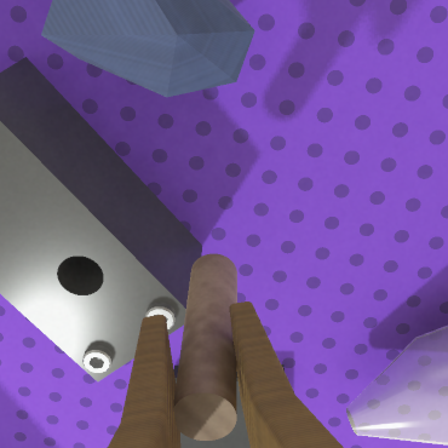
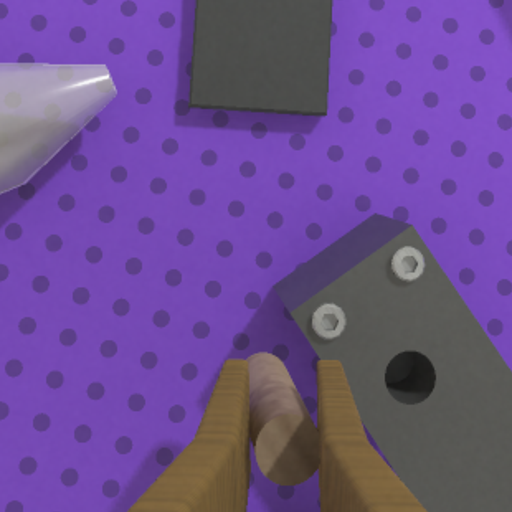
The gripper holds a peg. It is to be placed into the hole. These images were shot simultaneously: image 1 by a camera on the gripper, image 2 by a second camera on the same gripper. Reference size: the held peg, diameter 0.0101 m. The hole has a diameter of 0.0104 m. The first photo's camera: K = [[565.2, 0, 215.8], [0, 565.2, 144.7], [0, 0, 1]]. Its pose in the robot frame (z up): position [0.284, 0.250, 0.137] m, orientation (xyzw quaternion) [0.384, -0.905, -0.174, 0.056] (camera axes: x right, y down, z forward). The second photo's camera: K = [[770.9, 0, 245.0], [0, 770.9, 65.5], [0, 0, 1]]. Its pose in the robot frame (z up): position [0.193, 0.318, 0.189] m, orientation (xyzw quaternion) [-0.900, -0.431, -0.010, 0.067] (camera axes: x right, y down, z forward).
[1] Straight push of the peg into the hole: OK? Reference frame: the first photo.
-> No. Shift the peg 0.028 m to the left and 0.010 m further from the camera. Then guide it straight in.
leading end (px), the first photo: (214, 273)
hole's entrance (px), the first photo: (80, 276)
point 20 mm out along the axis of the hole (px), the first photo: (53, 336)
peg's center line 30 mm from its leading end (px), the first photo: (207, 377)
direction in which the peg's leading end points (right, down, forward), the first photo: [0.04, -0.38, 0.93]
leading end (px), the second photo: (262, 379)
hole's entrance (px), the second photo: (410, 377)
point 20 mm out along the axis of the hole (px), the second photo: (443, 410)
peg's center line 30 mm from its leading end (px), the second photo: (282, 431)
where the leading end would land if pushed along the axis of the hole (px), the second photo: (262, 377)
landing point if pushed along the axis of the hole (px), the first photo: (214, 270)
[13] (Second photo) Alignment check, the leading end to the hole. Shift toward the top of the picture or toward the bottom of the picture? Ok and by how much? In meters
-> down, 0.001 m
